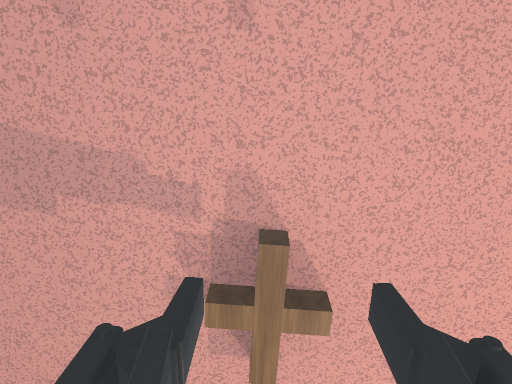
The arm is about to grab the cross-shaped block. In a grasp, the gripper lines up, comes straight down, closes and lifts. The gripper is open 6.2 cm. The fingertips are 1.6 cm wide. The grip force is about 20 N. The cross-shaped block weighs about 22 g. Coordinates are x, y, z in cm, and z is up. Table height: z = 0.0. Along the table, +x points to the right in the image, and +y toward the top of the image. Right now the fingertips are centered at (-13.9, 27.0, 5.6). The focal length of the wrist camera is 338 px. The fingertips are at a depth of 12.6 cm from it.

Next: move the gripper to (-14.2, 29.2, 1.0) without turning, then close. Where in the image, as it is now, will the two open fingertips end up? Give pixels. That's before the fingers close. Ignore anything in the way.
(212, 201) and (339, 204)

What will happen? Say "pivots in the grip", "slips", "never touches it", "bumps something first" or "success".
never touches it

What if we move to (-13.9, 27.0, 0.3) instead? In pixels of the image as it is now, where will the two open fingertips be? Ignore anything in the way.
(221, 236) and (339, 239)

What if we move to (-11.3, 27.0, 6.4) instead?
(274, 309) and (452, 315)

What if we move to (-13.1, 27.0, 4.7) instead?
(227, 282) and (383, 287)
